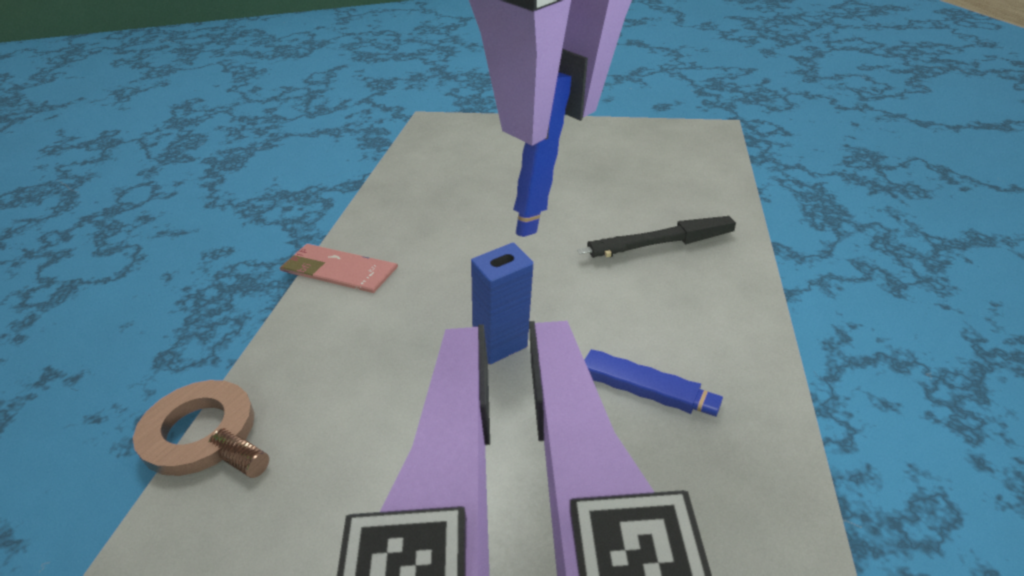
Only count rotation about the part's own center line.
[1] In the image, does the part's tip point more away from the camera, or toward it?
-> away
